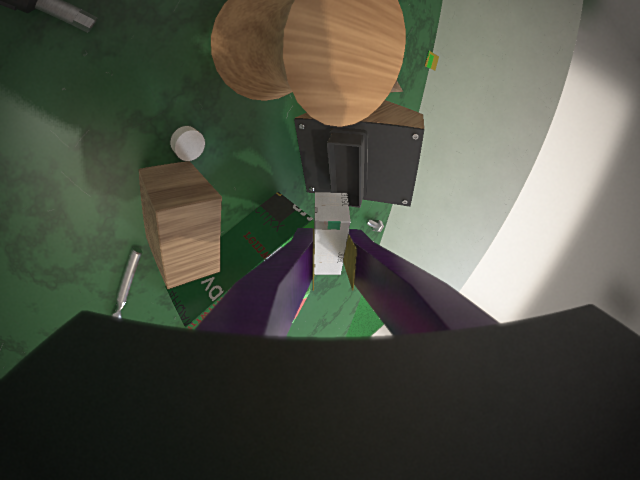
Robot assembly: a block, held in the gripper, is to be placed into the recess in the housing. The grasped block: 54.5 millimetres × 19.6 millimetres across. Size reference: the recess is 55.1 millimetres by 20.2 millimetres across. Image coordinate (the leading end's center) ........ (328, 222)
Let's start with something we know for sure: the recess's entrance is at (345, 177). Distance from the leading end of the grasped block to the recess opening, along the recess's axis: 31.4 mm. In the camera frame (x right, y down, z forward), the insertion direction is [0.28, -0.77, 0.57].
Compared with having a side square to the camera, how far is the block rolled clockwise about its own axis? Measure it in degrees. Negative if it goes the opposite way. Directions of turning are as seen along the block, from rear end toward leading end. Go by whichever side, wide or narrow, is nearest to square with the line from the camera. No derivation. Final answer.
5
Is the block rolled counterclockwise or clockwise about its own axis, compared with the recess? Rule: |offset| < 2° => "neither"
clockwise
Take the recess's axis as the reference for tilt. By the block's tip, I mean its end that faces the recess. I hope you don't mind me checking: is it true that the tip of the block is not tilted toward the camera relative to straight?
Yes
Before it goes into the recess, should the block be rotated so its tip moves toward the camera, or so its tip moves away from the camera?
It should be rotated so its tip moves toward the camera.
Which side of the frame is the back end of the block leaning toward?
Right
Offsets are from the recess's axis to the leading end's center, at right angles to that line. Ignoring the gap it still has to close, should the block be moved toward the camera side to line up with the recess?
Yes
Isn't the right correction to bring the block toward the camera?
Yes
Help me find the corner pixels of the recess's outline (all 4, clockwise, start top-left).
(328, 144), (359, 146), (358, 206), (333, 203)
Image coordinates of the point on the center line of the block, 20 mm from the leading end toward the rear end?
(329, 245)
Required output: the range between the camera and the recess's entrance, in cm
19.3 cm
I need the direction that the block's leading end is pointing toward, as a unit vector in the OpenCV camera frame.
[-0.01, -0.77, 0.64]
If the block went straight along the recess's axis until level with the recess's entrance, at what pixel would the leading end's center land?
(338, 192)
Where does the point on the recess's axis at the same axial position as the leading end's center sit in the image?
(334, 208)
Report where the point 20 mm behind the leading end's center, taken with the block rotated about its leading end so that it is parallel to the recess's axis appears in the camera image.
(320, 245)
